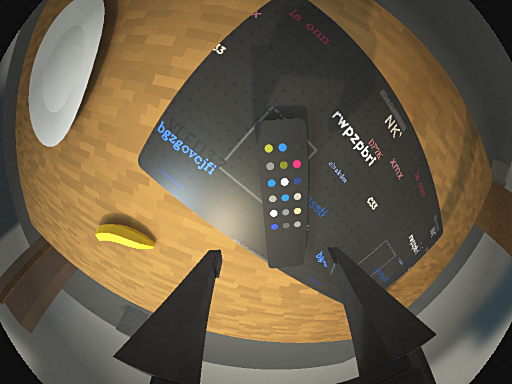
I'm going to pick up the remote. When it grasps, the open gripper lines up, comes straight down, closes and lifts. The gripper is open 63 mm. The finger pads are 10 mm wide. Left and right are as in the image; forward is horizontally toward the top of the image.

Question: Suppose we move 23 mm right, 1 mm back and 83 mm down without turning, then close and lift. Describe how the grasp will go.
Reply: It's held firmly, and lifts cleanly.
